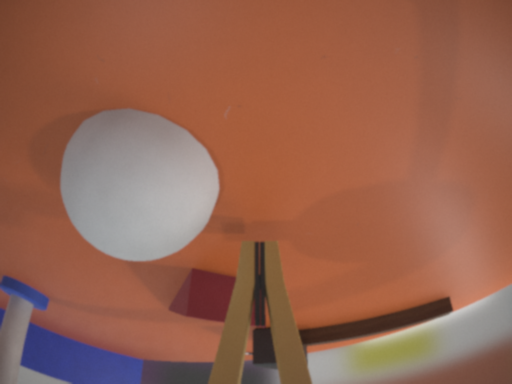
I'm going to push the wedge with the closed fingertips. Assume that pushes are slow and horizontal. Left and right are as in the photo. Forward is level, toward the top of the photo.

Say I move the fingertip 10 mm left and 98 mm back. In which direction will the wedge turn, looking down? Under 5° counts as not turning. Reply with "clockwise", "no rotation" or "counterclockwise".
clockwise

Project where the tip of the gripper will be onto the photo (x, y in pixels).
[245, 306]

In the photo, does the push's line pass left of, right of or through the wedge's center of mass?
Right of it

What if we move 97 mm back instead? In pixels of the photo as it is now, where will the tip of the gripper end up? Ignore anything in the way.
[258, 306]

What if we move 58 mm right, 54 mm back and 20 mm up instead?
[348, 312]
